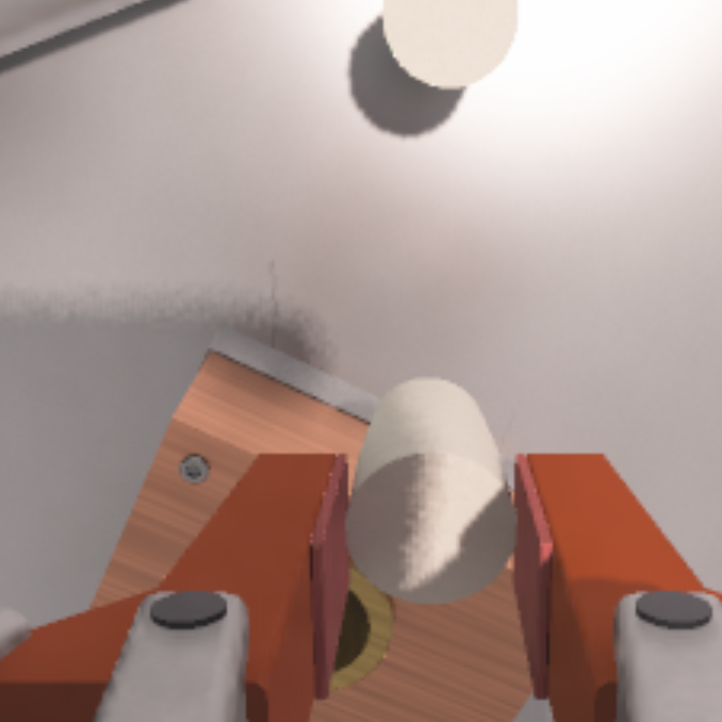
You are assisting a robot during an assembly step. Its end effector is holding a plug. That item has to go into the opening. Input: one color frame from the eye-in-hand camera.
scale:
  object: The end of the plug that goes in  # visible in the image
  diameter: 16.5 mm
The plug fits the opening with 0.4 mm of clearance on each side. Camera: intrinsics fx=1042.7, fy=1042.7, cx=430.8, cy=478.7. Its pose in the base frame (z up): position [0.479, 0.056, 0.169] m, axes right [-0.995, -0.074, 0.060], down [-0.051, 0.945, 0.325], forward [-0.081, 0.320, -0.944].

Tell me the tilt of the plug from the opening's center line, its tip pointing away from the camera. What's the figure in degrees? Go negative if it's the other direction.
0
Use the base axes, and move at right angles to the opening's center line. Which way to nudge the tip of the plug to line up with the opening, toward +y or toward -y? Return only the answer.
+y
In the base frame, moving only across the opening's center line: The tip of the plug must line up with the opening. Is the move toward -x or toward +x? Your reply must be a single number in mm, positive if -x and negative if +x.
-14.1
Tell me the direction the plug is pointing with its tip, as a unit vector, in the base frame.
[-0.03, -0.13, -0.99]
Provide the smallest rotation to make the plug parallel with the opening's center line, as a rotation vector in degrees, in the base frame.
[0, 1, 0]
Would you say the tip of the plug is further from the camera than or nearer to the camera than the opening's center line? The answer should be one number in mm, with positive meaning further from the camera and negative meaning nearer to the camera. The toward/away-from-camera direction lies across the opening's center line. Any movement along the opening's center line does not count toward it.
-35.5
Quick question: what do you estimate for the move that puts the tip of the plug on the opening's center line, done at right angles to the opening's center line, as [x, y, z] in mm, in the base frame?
[14.1, 34.5, -5.0]
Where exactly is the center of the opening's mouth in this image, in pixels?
(310, 626)
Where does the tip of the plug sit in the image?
(427, 431)
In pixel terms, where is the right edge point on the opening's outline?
(369, 633)
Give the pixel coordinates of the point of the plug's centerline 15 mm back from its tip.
(429, 485)
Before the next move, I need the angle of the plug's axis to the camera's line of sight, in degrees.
24
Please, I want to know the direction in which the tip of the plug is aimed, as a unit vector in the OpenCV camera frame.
[-0.02, -0.44, 0.90]
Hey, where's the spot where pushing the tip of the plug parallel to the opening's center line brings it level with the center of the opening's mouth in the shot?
(427, 408)
